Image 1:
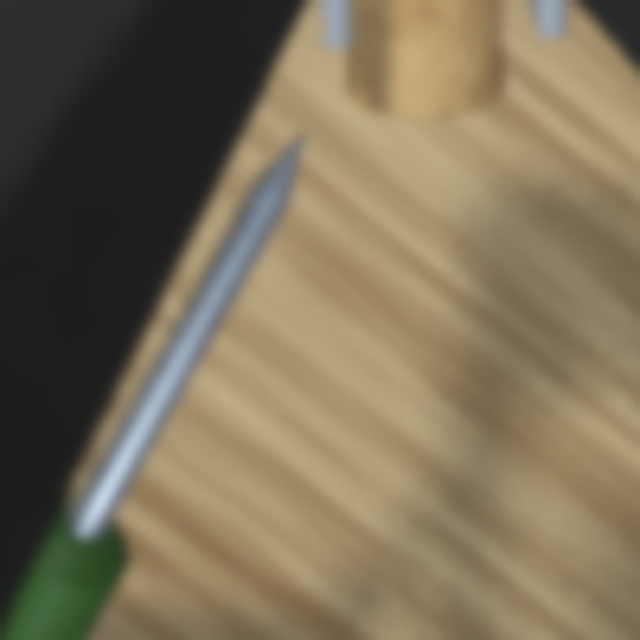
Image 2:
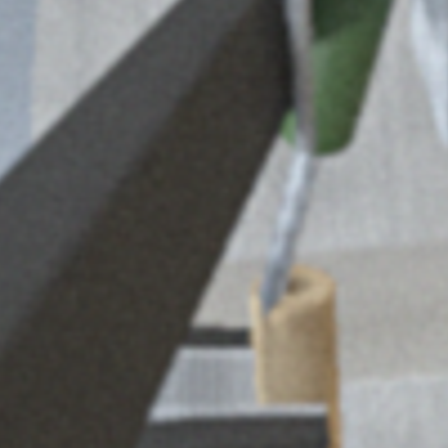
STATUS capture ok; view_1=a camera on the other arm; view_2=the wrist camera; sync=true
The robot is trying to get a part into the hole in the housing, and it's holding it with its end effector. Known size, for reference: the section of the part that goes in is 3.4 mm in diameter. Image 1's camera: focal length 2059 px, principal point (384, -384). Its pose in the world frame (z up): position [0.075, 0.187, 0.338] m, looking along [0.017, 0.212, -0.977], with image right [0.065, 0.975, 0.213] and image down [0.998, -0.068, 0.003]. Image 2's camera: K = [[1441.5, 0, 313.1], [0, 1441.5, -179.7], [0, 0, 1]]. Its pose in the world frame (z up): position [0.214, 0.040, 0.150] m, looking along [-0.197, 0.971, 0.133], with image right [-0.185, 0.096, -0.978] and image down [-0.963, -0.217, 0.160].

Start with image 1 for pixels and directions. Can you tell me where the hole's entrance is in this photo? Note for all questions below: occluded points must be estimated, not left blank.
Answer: (426, 90)
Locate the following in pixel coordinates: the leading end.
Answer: (301, 136)
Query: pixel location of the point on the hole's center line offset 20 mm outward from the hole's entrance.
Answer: (434, 341)
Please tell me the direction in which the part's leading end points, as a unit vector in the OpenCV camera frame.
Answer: [0.45, -0.85, -0.28]
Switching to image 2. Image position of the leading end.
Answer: (264, 316)
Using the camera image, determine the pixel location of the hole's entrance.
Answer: (292, 285)
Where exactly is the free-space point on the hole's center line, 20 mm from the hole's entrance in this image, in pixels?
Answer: (285, 151)
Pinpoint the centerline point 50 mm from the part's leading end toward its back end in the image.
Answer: (331, 70)
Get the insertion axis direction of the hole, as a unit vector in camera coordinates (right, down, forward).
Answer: [0.05, 0.98, 0.21]
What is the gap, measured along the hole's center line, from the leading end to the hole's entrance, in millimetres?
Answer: 1.3 mm
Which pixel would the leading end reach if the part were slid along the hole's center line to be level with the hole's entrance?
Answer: (265, 324)
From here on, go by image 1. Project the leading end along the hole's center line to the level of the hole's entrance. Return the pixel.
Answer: (300, 119)
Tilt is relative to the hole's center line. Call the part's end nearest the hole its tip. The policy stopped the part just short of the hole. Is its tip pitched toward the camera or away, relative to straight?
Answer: Its tip is pitched toward the camera.
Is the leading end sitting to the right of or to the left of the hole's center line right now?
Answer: Left
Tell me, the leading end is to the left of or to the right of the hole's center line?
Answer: Left
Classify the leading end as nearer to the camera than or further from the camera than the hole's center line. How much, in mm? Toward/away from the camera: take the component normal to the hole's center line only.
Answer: Nearer, 4.4 mm
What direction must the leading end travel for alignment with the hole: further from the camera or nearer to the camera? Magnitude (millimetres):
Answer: Further, 4.4 mm
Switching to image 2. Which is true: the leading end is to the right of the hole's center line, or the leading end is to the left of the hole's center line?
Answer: Left
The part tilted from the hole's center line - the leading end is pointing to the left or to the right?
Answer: Left
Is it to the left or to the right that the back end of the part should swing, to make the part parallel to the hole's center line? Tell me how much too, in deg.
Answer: Left, 11°
